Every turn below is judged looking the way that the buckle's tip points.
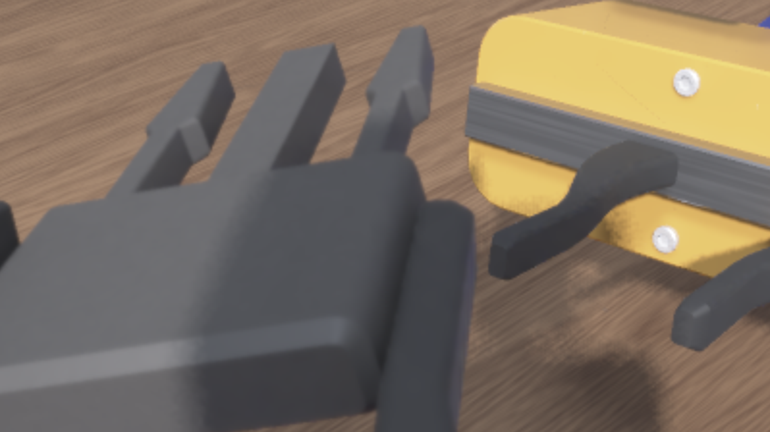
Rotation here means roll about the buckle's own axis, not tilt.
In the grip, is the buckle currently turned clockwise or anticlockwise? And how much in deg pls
anticlockwise, 12°
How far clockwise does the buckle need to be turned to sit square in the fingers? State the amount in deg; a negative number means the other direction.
12
